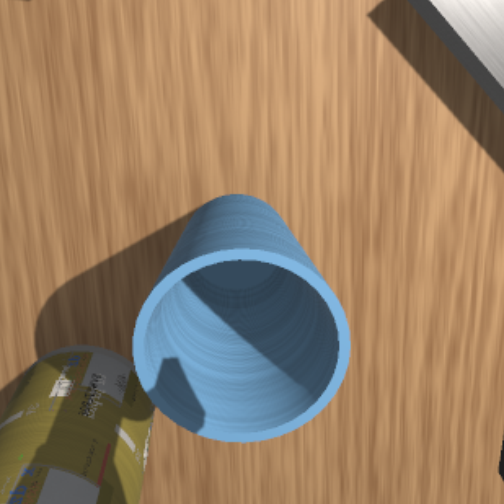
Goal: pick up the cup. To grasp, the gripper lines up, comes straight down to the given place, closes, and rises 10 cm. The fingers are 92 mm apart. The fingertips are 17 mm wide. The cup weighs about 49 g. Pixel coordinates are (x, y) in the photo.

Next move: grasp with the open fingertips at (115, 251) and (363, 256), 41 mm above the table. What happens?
It's held firmly, and lifts cleanly.
